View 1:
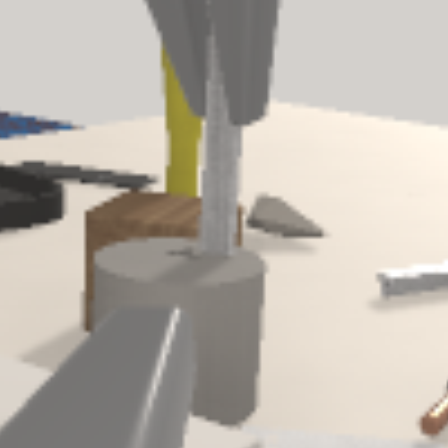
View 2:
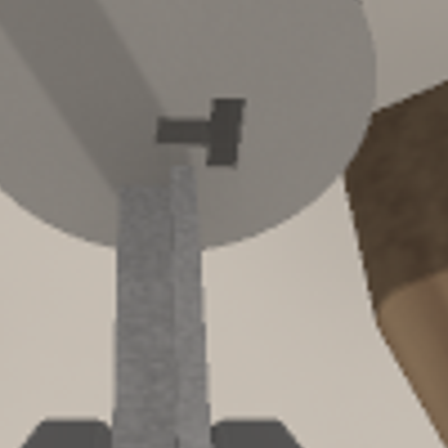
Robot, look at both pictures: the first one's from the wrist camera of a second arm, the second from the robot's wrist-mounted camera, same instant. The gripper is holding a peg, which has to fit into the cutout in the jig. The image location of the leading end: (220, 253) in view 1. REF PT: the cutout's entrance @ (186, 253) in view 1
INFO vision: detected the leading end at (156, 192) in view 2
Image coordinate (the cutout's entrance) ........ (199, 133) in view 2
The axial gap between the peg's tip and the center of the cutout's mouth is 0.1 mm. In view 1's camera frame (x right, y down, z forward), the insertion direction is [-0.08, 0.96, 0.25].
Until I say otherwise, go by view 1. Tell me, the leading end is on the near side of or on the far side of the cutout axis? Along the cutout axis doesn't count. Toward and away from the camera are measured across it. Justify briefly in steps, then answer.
View 1: leading end at (220, 253), cutout at (186, 253)
View 2: leading end at (156, 192), cutout at (199, 133)
Let g be the gap along the axis, d the offset away from view 1's camera, and s the offset to the right in view 1
s ≈ 9.5 mm
In view 1 it looks 0.7 mm out along the axis: 0.96 g + 0.26 d = 0.7
In view 2 it looks -5.5 mm across the axis (right is positive): 0.68 d - 0.73 s = -5.5
Solving: g = 0.2 mm, d = 2.1 mm
=> far side
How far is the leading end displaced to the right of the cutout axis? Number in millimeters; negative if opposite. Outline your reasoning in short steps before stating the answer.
Leading end at (220, 253), cutout at (186, 253)
Gap along the axis ≈ 0.1 mm
Pushed straight in, it lands at (220, 253)
Its miss has a component of 33.7 px right
Scale that way ≈ 3.55 px/mm
Offset = 33.7 / 3.55 = 9.5 mm
=> 9.5
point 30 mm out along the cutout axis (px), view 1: (191, 149)
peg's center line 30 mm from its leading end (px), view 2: (159, 380)
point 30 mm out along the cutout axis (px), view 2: (211, 317)
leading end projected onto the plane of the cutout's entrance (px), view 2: (156, 191)
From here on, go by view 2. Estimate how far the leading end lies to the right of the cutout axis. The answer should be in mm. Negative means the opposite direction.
-5.2
